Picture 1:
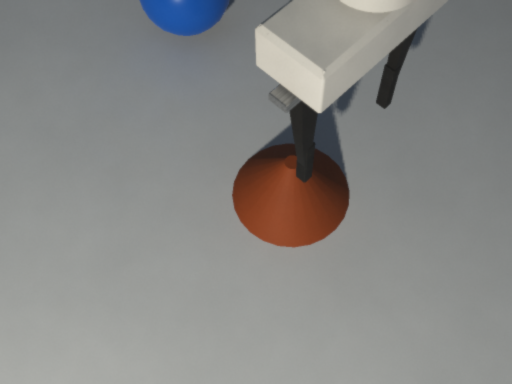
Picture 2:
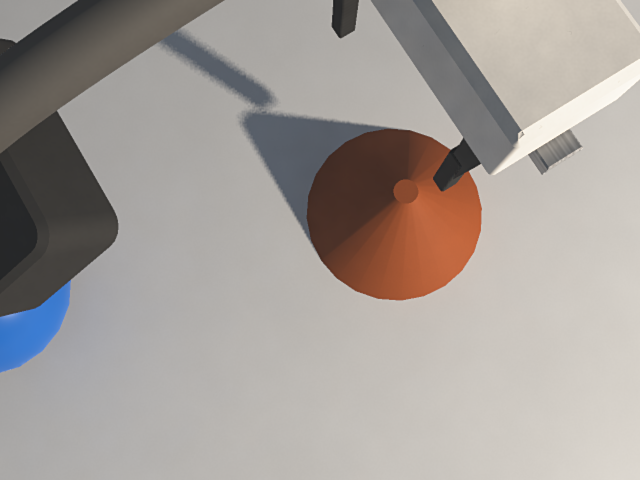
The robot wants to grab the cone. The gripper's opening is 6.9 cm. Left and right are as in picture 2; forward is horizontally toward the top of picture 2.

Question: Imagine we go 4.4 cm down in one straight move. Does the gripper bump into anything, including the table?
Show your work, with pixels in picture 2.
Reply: Path of the gripper's tip: (393, 102) to (382, 135)
Height above the table: 4.8 cm to 0.5 cm
After 1.5 cm, a finger hits the cone at (428, 187).
Answer: Yes
